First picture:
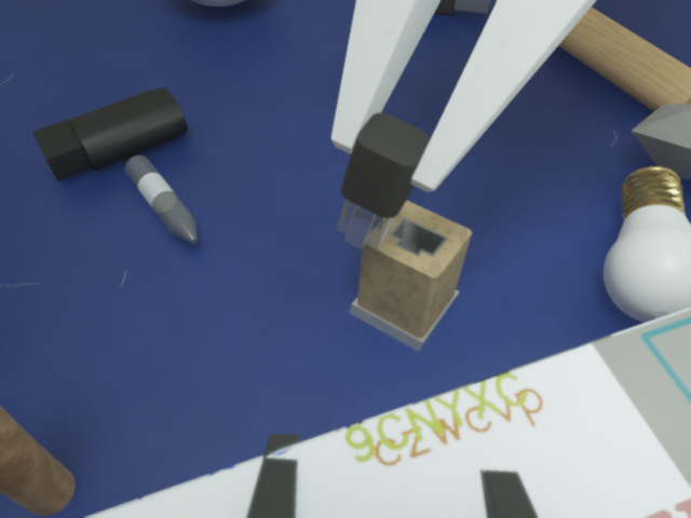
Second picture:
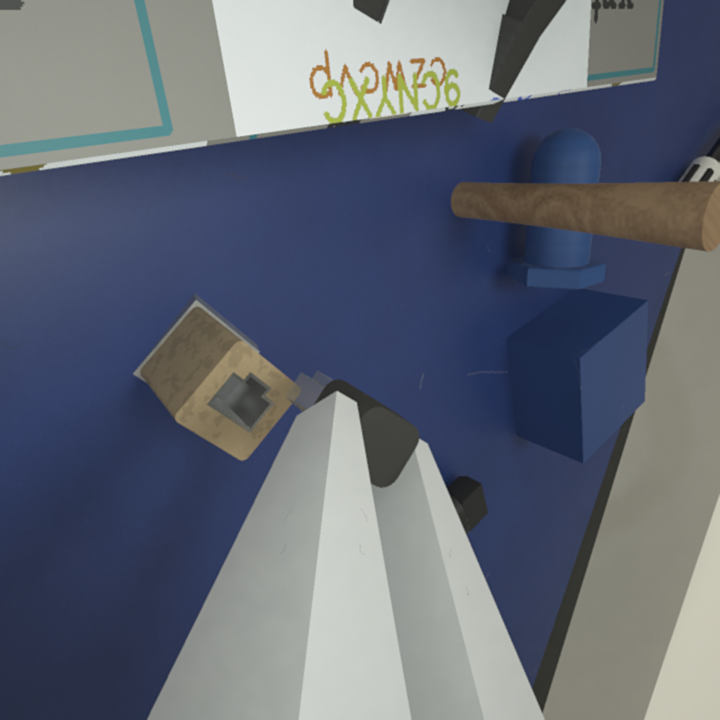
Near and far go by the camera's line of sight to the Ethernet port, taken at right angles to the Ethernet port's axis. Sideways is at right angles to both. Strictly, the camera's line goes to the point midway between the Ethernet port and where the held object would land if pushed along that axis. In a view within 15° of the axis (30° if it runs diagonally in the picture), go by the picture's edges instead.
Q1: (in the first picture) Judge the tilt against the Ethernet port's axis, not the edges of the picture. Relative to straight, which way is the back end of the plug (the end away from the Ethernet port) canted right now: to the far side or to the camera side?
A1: Camera side
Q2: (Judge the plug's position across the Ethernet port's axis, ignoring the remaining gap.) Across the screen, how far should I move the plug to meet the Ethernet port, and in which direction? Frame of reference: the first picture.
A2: 15 mm to the right
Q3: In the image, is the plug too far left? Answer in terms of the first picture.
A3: Yes
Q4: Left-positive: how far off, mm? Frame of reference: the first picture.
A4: 15 mm
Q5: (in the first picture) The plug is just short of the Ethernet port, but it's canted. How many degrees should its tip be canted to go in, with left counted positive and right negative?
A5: -9°
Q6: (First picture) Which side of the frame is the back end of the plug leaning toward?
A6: Right
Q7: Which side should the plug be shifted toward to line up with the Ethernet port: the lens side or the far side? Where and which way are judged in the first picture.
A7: the far side
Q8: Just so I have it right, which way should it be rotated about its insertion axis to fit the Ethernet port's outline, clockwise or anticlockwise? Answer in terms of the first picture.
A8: Clockwise
